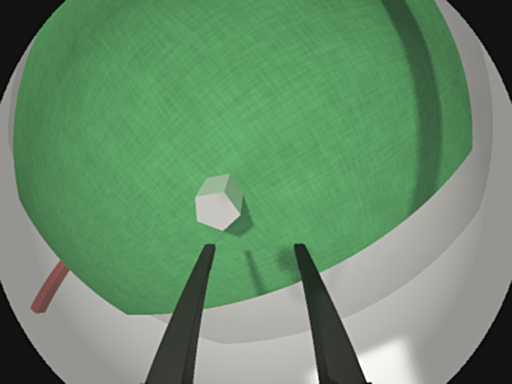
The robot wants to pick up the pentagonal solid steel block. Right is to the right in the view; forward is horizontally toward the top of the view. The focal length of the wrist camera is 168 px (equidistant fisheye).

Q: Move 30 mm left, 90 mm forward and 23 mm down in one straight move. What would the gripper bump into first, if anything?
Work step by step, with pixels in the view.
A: Path of the gripper's tip: (254, 246) to (209, 120)
Height above the table: 82 mm to 59 mm
Nothing is in the way.
Answer: Nothing

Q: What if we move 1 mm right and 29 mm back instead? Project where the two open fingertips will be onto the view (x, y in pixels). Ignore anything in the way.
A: (221, 267) and (290, 266)

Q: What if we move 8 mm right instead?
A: (225, 246) and (303, 244)
